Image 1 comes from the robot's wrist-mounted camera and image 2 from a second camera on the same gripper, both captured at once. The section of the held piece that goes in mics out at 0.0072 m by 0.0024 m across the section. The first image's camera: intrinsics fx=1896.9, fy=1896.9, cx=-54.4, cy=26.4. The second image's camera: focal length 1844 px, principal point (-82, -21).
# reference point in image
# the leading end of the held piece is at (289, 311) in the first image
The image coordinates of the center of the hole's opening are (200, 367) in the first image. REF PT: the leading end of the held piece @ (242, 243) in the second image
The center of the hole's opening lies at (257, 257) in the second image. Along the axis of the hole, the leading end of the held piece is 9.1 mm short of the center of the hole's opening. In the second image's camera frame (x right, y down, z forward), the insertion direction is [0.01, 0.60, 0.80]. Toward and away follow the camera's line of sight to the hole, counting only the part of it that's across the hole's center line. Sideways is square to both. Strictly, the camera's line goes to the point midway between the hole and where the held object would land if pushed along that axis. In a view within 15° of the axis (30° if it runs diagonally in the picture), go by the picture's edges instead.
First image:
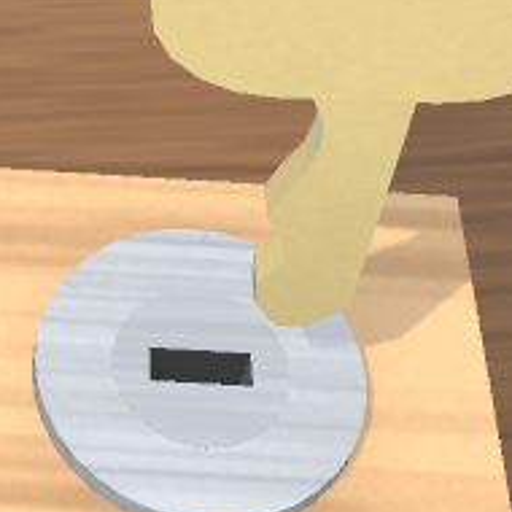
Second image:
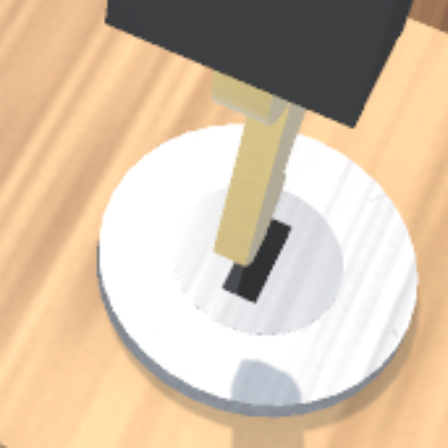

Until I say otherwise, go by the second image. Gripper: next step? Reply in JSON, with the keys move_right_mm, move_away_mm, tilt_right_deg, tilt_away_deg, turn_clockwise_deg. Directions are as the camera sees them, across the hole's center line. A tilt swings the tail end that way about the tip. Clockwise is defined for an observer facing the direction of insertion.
{"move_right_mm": 1.3, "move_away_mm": 4.5, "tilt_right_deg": 0, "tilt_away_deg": -3, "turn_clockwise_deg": 0}
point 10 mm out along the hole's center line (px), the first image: (223, 293)
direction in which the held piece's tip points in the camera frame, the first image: [-0.01, 0.64, 0.77]
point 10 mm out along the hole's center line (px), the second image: (276, 191)
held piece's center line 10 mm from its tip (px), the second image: (263, 165)
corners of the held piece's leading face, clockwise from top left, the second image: (232, 225), (263, 239), (252, 261), (220, 247)
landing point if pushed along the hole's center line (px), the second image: (226, 302)
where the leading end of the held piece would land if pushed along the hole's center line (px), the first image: (264, 377)
